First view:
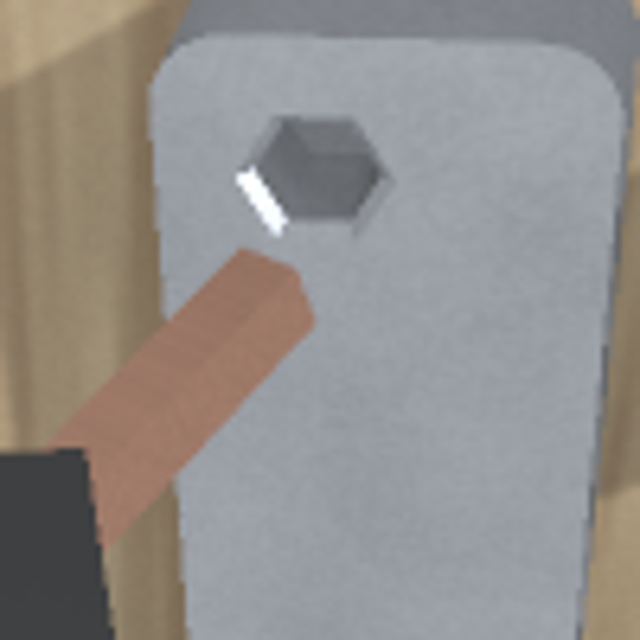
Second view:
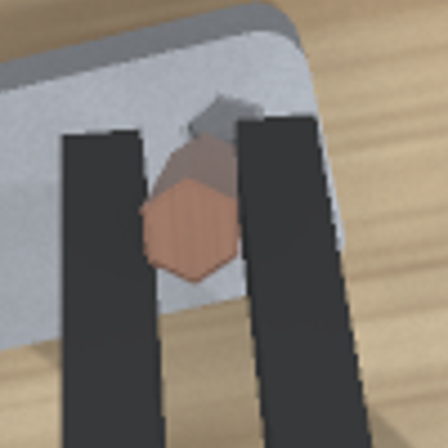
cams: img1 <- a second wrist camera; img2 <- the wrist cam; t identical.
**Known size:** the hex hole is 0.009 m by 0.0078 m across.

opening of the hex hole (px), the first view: [314, 180]
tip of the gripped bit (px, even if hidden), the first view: [266, 296]
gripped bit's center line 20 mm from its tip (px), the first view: [106, 463]
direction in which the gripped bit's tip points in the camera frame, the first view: [0.58, -0.62, 0.53]
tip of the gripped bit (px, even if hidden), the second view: [206, 169]
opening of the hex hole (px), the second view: [225, 138]
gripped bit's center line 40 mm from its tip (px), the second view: [194, 215]
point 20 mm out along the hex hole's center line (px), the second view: [236, 210]
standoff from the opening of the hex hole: 10.7 mm
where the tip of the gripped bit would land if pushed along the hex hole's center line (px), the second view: [202, 133]
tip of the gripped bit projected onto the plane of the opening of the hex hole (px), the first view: [297, 209]

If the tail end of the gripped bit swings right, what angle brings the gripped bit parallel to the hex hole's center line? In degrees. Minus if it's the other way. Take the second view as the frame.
1.5

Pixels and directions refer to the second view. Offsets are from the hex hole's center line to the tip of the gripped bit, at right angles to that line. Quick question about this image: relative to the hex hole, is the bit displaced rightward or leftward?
It's displaced leftward.

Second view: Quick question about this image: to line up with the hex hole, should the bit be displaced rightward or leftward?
It should be displaced rightward.

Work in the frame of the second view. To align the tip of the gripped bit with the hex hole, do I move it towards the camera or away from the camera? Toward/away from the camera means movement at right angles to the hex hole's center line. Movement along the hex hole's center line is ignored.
away

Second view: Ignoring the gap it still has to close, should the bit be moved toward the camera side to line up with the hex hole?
No

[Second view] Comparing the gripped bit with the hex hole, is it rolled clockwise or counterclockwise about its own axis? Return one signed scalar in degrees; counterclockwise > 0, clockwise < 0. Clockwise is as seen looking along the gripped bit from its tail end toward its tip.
-8.8

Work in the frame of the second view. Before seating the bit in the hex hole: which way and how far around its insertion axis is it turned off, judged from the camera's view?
clockwise 8.8°

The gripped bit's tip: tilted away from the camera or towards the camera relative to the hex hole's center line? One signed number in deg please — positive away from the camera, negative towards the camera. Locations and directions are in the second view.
17.4
